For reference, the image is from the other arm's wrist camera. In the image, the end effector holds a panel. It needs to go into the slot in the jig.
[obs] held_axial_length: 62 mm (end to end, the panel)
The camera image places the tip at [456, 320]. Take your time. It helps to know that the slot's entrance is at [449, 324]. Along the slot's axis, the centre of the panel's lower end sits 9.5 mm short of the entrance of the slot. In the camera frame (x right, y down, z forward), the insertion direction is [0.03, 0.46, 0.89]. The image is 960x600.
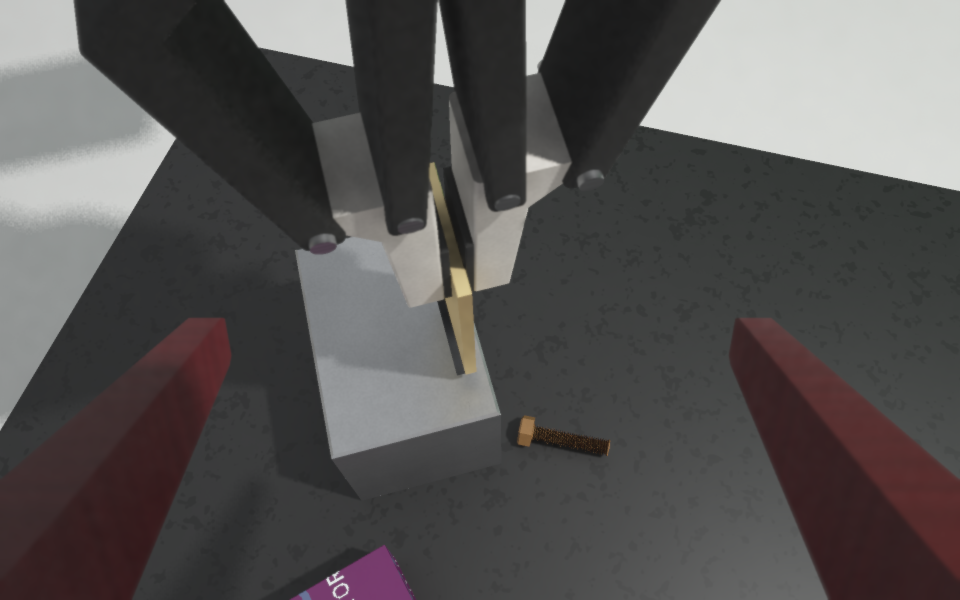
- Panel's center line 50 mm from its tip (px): [448, 250]
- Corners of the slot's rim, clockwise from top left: [431, 279], [443, 276], [469, 372], [456, 375]
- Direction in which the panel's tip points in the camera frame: [0.01, 0.35, 0.93]
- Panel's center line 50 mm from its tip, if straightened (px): [444, 227]
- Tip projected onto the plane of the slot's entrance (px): [458, 334]

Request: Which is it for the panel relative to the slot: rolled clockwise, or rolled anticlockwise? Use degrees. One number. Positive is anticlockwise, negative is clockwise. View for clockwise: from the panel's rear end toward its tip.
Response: 0

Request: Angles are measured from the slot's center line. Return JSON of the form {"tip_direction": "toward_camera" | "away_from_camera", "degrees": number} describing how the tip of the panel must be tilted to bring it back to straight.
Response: {"tip_direction": "toward_camera", "degrees": 7}

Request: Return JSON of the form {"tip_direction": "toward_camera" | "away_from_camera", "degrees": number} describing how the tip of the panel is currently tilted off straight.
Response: {"tip_direction": "away_from_camera", "degrees": 7}

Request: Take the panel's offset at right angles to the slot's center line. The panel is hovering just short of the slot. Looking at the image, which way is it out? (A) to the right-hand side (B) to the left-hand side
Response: A

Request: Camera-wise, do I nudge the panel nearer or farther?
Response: farther
